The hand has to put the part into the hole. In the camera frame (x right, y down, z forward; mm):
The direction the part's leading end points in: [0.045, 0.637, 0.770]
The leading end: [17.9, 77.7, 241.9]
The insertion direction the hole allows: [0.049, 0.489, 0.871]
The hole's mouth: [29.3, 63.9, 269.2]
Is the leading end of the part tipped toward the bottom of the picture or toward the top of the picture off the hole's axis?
down

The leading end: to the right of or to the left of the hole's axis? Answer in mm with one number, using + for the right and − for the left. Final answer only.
-10.6

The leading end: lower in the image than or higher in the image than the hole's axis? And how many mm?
25.4 mm lower
